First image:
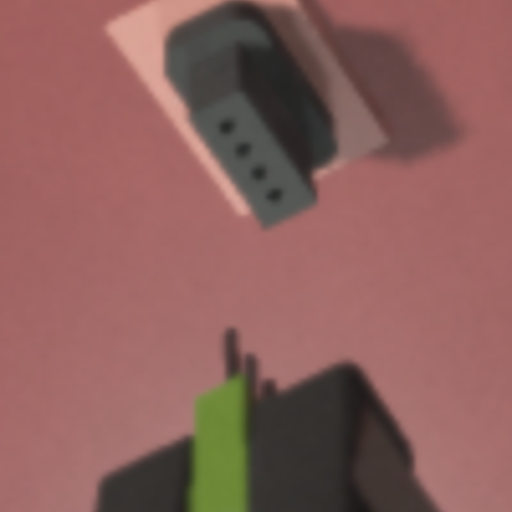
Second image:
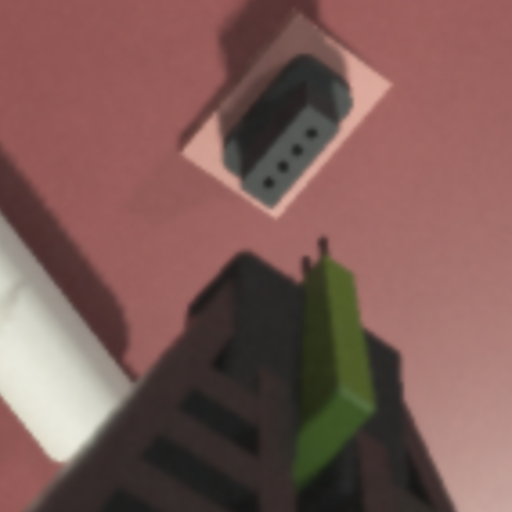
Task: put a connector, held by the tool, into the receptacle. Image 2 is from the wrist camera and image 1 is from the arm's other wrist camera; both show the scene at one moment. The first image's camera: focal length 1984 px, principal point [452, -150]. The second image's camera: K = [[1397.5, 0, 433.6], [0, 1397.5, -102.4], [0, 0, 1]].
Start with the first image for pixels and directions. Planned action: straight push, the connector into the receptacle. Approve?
Yes. It's lined up and straight, so push it straight in.
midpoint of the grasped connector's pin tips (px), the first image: [259, 371]
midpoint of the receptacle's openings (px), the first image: [253, 162]
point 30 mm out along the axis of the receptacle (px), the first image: [262, 429]
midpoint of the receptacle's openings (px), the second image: [289, 158]
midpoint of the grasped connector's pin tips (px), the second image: [297, 270]
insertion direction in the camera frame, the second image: [-0.13, -0.26, 0.96]
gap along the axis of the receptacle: 25 mm
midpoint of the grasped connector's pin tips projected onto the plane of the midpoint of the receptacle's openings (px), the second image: [289, 159]
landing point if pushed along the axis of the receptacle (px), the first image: [252, 160]

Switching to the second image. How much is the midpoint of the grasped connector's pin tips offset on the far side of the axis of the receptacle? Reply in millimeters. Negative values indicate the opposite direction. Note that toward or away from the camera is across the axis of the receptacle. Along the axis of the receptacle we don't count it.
0
